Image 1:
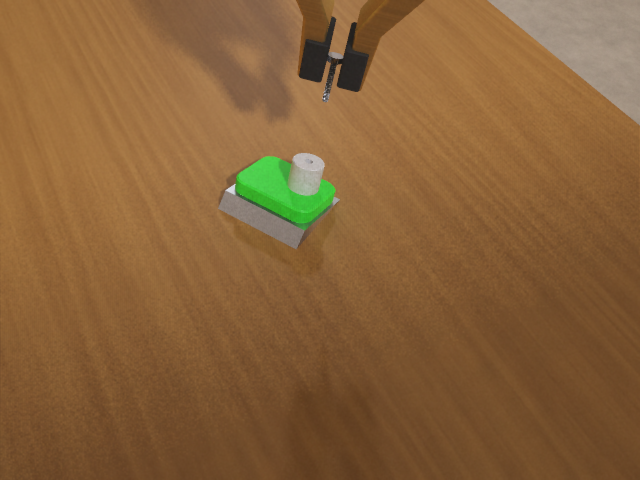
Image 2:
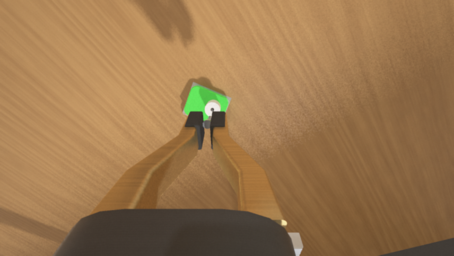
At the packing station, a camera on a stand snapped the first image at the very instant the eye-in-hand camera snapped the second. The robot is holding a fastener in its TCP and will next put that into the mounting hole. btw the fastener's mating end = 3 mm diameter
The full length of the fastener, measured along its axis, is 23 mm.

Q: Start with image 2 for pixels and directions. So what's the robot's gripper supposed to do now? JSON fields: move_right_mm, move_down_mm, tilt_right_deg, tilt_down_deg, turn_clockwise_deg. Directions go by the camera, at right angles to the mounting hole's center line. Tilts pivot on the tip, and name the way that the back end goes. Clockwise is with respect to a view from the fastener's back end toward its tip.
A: {"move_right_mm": -0.9, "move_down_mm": 0.0, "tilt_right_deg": 0, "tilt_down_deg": 0, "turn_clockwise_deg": 0}
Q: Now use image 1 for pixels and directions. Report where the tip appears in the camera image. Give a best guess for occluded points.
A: (325, 101)
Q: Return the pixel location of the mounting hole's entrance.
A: (308, 161)
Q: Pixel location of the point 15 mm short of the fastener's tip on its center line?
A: (332, 71)
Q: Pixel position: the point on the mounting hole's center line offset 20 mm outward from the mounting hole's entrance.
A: (317, 125)
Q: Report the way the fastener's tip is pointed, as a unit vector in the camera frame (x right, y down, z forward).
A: [-0.21, 0.78, 0.59]
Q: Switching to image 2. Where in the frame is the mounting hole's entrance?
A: (212, 109)
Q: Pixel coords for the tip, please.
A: (210, 117)
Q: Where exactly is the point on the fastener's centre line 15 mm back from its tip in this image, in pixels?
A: (208, 121)
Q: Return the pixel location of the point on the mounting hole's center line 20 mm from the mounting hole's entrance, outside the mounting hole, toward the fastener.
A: (210, 113)
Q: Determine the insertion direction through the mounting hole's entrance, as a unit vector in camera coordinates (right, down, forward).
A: [0.00, -0.30, 0.95]
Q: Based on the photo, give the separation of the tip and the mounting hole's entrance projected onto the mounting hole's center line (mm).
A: 33.1 mm
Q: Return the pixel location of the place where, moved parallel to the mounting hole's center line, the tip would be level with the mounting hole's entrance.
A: (213, 109)
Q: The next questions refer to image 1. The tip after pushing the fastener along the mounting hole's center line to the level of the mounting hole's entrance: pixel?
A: (310, 161)
